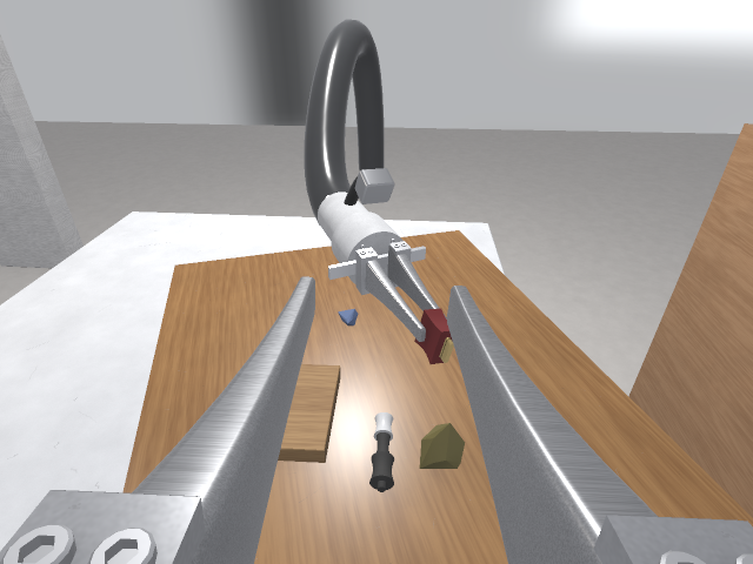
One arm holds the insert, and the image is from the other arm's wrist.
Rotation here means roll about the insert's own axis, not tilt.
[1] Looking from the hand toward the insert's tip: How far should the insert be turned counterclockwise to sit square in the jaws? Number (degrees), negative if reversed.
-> -11
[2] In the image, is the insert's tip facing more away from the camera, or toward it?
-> toward
